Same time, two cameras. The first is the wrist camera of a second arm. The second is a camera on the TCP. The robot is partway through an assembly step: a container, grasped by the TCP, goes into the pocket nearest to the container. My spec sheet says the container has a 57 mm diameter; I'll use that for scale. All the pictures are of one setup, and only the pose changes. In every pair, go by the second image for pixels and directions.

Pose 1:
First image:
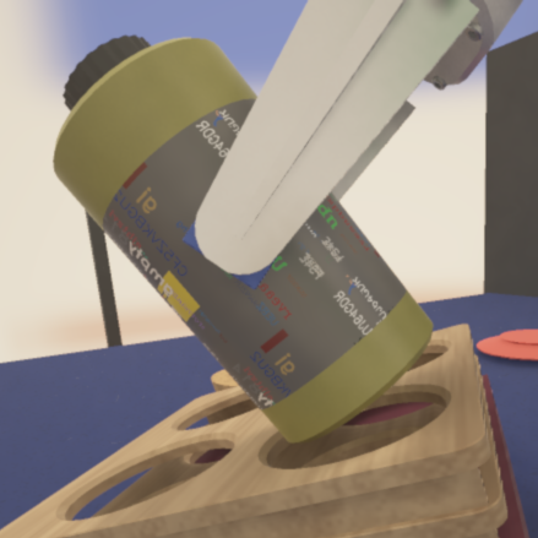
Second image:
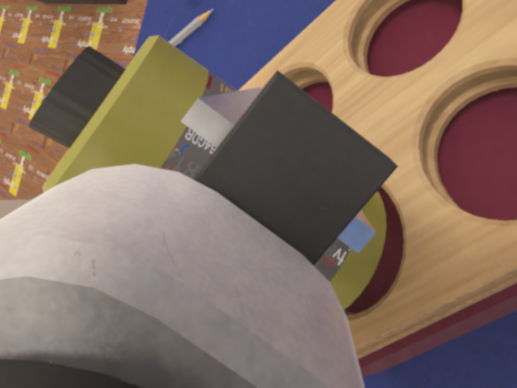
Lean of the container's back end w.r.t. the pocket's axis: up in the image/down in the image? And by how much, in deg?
13 degrees up
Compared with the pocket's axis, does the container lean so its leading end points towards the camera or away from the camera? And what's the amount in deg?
17 degrees towards
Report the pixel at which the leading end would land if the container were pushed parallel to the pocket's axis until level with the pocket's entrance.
[345, 248]
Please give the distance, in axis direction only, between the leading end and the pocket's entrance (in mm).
10.2

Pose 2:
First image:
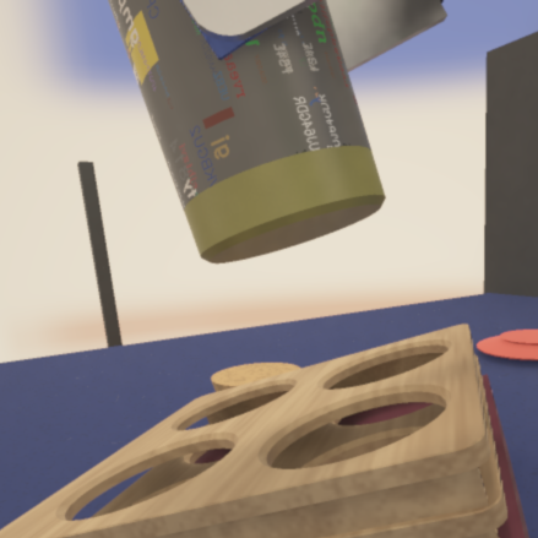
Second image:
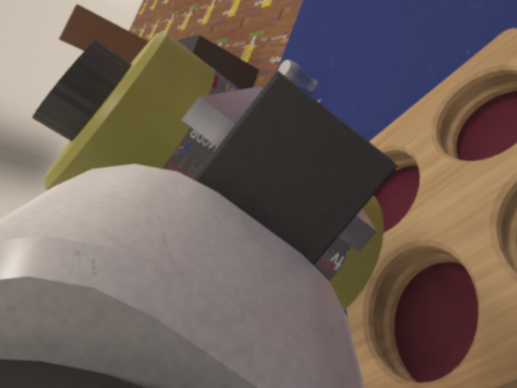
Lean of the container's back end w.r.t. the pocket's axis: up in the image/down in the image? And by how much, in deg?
3 degrees up
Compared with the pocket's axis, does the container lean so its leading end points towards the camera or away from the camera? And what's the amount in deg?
1 degree away
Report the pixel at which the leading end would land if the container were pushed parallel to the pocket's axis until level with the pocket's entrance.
[420, 303]
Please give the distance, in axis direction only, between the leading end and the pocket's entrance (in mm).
58.8
